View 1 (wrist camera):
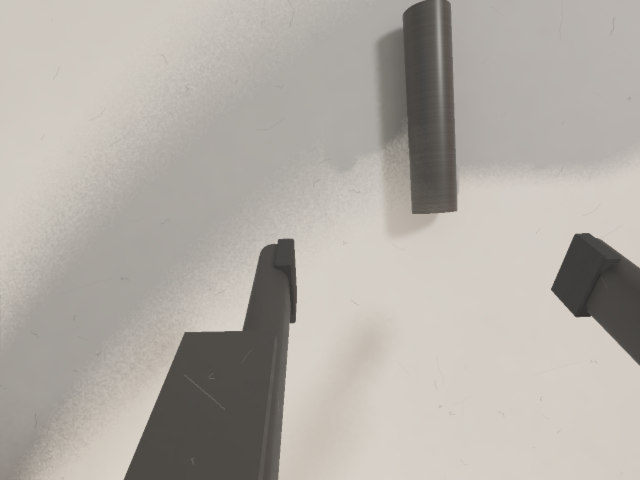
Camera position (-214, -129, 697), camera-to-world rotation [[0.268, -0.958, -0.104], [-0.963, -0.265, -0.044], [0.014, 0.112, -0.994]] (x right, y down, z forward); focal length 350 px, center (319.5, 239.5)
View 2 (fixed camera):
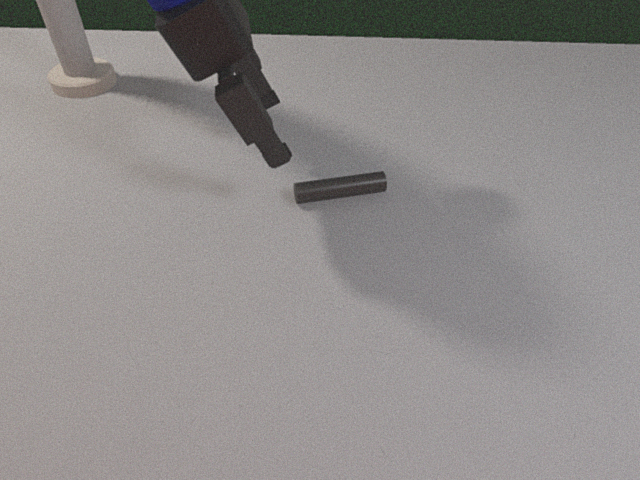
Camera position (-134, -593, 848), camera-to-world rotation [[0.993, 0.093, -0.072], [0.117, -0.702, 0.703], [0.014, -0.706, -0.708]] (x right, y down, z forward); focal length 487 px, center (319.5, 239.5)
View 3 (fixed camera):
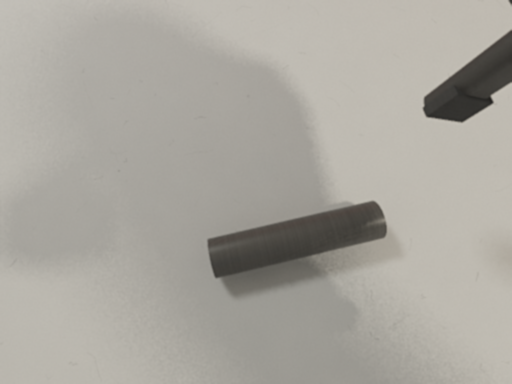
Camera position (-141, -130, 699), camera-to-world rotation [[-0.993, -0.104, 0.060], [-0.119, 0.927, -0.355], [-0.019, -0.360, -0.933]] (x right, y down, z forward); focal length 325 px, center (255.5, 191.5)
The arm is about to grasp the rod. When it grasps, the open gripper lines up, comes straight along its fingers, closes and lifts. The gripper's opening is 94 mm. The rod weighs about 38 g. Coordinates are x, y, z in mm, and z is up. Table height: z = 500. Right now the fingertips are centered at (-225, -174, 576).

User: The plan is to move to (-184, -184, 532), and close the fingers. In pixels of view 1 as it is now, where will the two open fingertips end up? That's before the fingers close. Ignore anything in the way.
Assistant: (344, 173) and (544, 170)

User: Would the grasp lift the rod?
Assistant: No

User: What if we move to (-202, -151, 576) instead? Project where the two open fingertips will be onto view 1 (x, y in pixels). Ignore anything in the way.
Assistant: (248, 186) and (521, 182)

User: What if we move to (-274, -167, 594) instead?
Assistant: (227, 423) and (525, 416)

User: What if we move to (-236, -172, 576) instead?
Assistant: (281, 298) and (544, 292)

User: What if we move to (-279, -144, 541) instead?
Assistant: (204, 347) and (407, 342)

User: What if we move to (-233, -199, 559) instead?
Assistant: (352, 294) and (581, 289)

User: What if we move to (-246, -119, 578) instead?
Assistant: (124, 286) and (395, 280)

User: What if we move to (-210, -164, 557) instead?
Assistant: (283, 217) and (516, 213)
